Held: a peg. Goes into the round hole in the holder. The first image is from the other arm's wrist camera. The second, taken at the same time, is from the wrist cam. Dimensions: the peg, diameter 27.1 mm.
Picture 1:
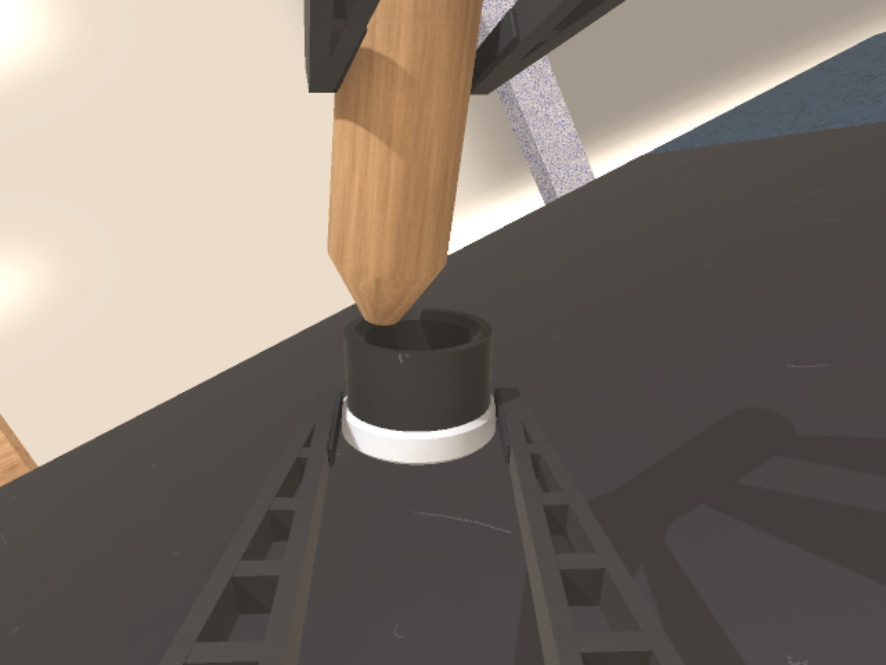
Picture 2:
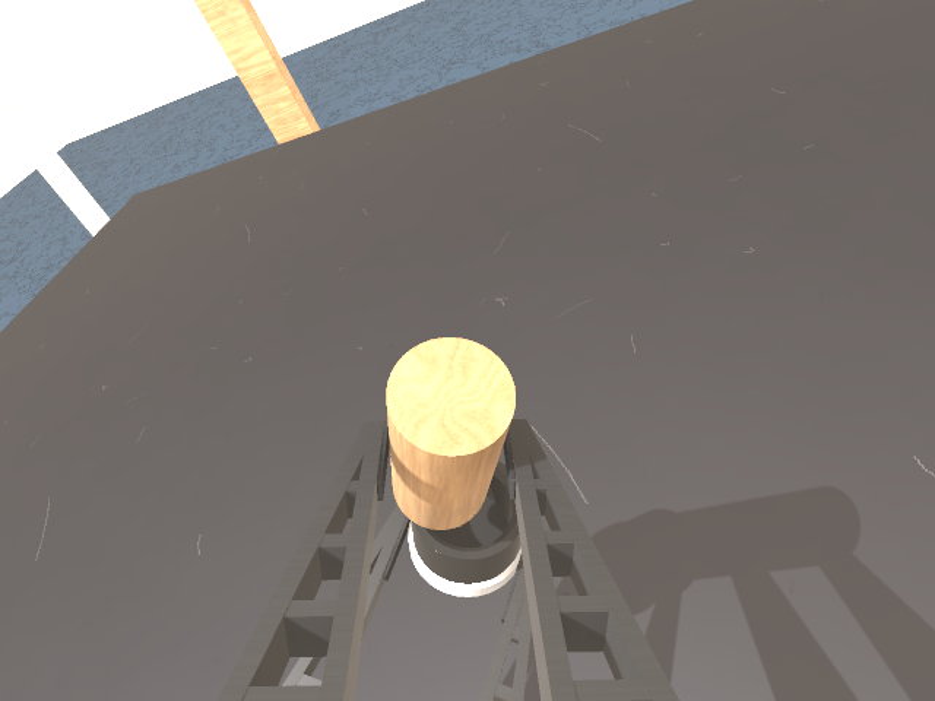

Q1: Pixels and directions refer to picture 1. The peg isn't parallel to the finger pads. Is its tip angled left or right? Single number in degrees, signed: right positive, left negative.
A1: -3

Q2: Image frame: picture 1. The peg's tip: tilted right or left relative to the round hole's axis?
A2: Left

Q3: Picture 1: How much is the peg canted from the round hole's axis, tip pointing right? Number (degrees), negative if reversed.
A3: -6

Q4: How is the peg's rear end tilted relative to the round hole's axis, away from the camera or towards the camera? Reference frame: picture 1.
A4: Towards

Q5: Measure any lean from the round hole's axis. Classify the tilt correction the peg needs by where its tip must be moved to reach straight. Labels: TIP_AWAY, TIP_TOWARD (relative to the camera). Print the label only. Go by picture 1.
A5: TIP_TOWARD

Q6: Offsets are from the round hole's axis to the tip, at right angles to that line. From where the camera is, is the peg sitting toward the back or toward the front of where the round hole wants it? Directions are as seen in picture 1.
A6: front

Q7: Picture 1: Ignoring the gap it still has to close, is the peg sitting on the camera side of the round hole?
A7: Yes
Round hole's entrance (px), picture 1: [418, 328]
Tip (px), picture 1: [381, 316]
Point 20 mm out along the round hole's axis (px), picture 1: [417, 248]
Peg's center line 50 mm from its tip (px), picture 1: [402, 98]
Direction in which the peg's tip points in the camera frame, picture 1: [-0.13, 0.87, 0.47]
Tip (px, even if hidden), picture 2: [438, 498]
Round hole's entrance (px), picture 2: [468, 503]
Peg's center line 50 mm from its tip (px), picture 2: [445, 441]
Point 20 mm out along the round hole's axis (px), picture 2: [470, 471]
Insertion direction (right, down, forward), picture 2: [-0.02, 0.64, 0.77]
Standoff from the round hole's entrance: 4.3 mm
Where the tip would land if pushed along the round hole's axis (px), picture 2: [438, 505]
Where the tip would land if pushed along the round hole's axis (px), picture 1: [382, 333]

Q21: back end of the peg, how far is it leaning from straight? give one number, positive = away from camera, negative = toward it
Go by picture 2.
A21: -12°
